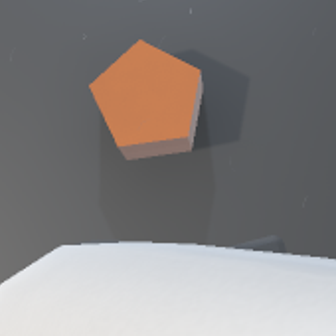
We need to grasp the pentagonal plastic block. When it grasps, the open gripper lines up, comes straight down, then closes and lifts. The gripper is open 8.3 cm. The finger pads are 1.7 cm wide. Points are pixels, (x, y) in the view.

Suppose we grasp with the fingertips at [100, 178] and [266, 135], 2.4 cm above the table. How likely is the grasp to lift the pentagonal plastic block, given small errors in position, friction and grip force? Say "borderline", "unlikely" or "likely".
unlikely
